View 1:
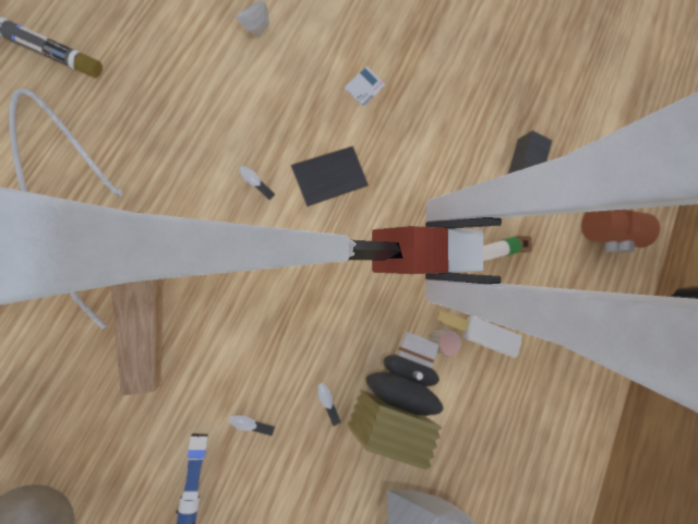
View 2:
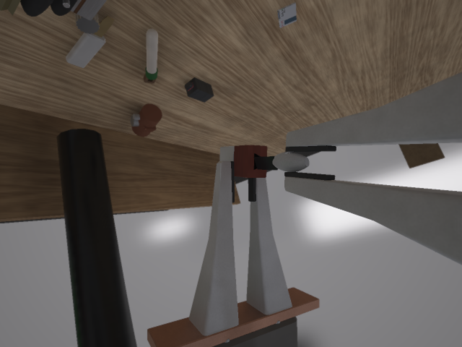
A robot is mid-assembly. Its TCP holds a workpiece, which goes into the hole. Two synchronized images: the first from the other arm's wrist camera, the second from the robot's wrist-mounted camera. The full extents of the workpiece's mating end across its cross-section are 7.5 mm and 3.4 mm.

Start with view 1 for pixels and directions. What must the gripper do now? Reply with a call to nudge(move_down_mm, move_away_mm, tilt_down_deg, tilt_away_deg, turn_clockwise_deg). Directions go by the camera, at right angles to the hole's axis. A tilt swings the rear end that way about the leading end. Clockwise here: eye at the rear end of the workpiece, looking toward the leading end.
nudge(0.0, 0.3, 1, -1, 22)
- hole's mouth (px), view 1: (391, 250)
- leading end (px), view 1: (391, 250)
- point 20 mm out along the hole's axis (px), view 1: (335, 250)
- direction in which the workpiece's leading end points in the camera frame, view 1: [0.81, 0.02, 0.59]
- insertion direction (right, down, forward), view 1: [0.80, 0.00, 0.61]
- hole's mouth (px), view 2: (257, 161)
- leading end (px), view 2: (257, 162)
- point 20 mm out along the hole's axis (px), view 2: (281, 162)
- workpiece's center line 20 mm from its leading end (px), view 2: (282, 162)
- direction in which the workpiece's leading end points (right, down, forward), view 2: [-0.54, -0.01, 0.84]
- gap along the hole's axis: 0.2 mm
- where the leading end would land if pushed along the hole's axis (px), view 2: (257, 162)
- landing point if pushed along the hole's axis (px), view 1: (392, 250)
